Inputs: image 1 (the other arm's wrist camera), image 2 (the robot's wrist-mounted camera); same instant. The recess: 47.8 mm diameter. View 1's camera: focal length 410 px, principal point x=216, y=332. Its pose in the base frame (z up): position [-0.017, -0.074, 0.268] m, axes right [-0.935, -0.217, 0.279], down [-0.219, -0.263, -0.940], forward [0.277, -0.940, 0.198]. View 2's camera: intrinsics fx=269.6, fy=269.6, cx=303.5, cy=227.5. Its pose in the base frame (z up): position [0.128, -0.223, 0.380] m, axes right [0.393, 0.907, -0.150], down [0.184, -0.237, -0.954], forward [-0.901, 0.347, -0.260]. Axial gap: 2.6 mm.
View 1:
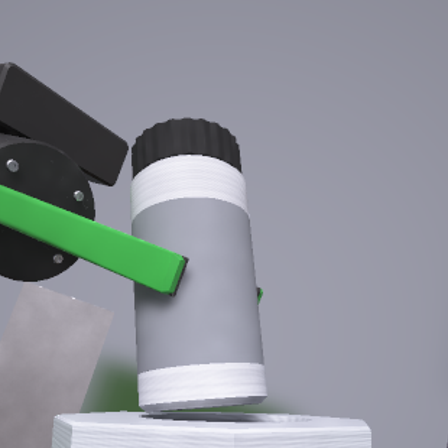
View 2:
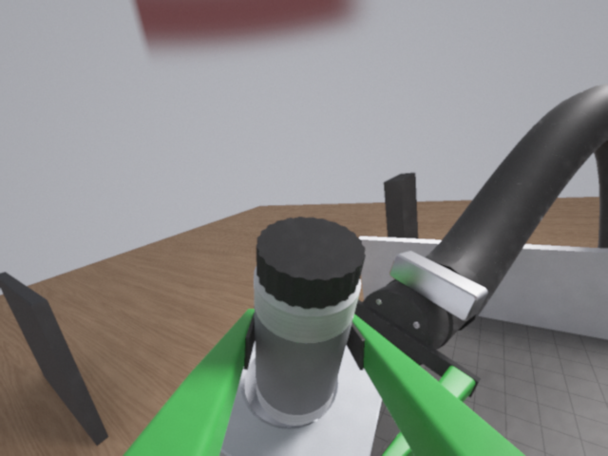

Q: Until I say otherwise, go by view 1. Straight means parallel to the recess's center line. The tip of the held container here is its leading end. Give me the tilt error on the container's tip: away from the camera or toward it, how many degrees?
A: Toward the camera, 2°
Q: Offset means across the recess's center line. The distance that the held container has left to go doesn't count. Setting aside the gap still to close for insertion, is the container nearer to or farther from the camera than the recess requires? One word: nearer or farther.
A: farther
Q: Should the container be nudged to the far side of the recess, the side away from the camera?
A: No
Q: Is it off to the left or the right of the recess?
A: left
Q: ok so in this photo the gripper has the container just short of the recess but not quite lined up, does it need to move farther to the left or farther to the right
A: farther to the right
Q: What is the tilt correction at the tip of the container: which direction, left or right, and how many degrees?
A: Left, 6°
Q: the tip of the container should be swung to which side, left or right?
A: left
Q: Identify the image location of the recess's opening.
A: x=224, y=417
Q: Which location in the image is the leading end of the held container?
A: x=203, y=407
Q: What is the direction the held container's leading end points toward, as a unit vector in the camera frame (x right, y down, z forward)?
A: [0.08, 0.98, -0.19]
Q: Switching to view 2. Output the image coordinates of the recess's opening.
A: x=289, y=375
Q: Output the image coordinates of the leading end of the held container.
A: x=295, y=383
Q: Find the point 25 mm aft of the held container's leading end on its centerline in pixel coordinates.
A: x=298, y=353
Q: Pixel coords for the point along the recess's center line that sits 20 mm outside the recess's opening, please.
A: x=290, y=349
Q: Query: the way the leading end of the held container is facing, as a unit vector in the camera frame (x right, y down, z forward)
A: [-0.08, 0.85, 0.52]
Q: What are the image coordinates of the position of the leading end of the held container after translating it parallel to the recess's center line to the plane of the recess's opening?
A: x=294, y=386
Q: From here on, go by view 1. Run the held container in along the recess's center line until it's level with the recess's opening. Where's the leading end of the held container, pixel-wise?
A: x=203, y=416
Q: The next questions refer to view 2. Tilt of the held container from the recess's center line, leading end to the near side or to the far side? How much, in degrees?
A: 6 degrees to the far side
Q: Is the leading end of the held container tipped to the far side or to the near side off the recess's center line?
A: Far side
